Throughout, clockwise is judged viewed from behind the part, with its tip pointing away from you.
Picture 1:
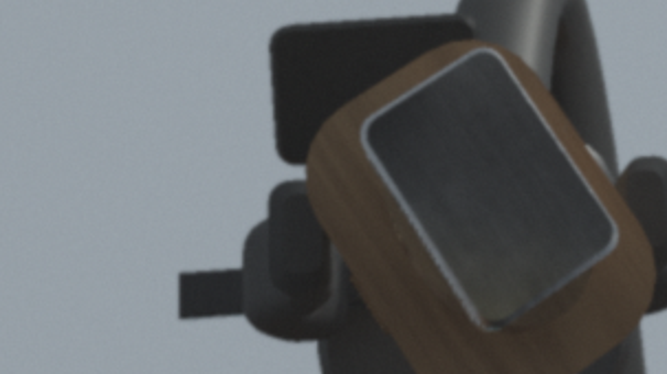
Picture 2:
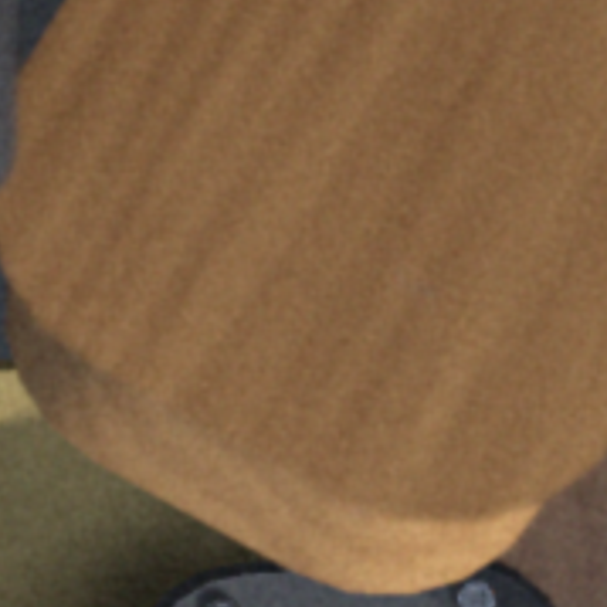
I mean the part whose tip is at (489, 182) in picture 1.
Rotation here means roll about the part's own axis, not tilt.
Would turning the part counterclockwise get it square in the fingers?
Yes
